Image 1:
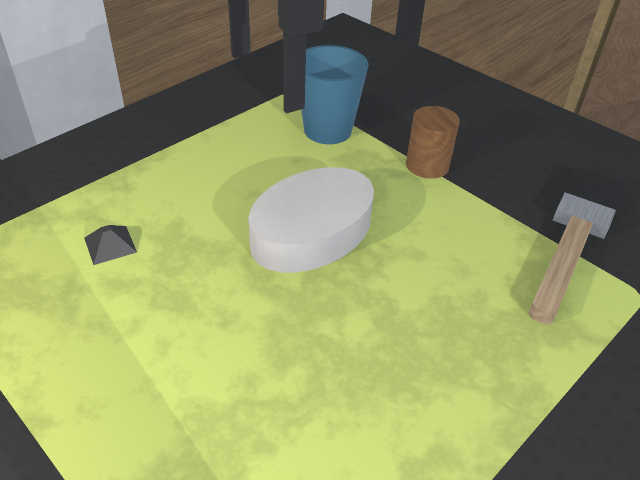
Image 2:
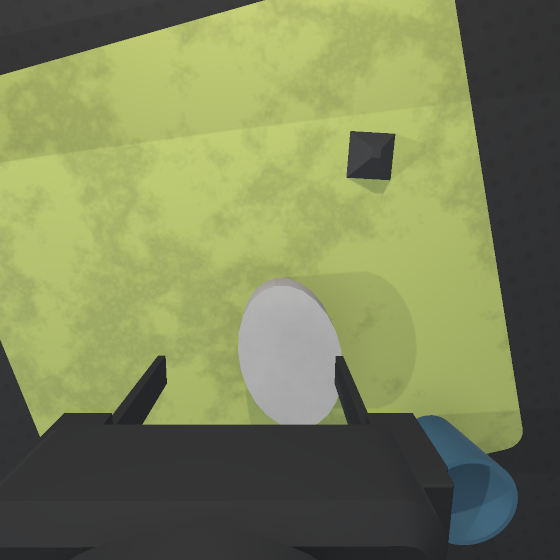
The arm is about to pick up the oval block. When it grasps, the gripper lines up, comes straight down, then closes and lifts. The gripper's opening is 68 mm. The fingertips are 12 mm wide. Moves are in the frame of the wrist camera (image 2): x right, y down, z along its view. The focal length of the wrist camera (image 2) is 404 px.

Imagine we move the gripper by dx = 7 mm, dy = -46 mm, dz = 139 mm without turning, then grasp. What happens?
The fingers miss it, and close on air.
